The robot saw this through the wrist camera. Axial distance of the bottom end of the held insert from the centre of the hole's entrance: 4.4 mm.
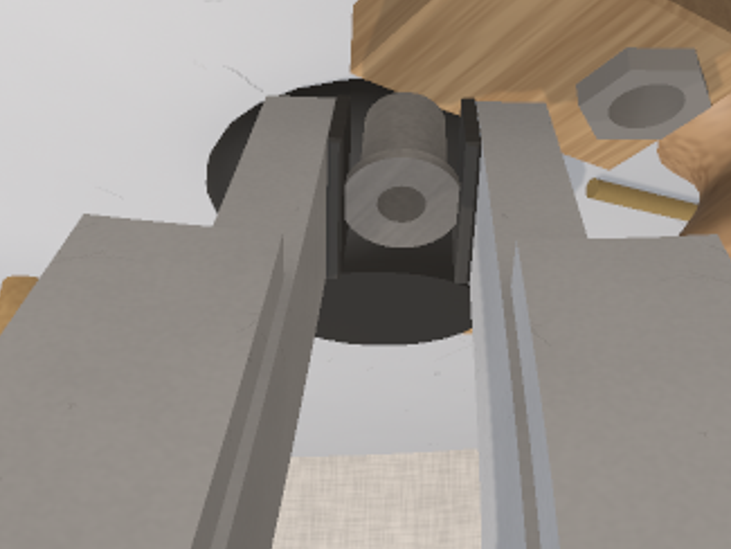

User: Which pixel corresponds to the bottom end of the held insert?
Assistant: (405, 125)
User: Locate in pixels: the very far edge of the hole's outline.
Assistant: (644, 127)
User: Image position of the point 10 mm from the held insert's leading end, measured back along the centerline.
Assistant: (403, 165)
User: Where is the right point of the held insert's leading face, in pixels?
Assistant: (445, 120)
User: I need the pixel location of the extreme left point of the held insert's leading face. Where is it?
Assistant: (365, 129)
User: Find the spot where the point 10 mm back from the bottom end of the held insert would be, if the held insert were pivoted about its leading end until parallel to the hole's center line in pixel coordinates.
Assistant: (404, 180)
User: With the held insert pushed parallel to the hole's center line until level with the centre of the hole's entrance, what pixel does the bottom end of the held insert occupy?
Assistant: (405, 102)
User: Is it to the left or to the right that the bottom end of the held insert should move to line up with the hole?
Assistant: right
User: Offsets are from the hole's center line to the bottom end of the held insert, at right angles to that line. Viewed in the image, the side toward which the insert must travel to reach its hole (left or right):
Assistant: Right
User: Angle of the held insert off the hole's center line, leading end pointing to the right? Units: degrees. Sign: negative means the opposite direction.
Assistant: -2.2
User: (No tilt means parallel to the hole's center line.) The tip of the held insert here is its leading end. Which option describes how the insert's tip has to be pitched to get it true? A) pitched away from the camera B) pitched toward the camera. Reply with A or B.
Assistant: B
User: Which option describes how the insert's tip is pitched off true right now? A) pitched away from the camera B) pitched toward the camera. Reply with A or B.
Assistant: A
